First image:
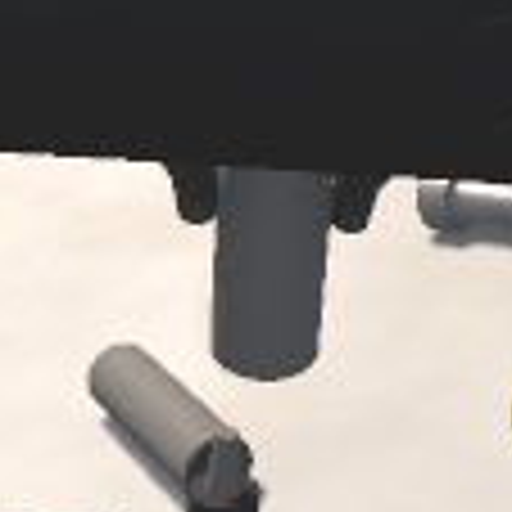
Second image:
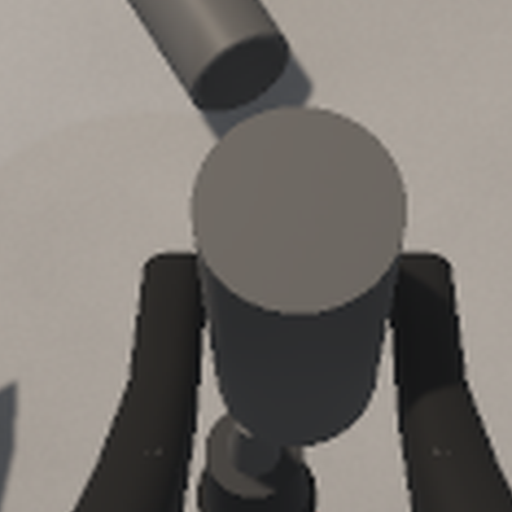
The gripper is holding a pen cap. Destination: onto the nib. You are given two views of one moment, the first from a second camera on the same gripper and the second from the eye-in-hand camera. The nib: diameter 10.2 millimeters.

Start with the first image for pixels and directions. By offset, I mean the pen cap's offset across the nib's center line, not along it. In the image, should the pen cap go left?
Yes
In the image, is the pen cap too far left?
No
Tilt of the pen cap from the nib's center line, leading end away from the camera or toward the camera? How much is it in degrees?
away, 9°
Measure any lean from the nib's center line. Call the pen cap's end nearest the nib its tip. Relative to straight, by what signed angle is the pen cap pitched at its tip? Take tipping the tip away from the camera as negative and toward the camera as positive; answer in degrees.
-9°
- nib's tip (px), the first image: (227, 432)
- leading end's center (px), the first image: (264, 349)
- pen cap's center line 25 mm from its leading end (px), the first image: (276, 180)
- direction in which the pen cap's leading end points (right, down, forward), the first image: [-0.09, 0.87, 0.48]
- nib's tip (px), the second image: (252, 419)
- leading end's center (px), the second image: (296, 367)
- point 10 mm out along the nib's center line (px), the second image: (249, 378)
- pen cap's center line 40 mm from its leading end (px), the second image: (298, 231)
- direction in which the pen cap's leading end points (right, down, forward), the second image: [0.00, 0.25, 0.97]
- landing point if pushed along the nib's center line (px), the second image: (296, 418)
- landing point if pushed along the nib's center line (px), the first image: (258, 434)
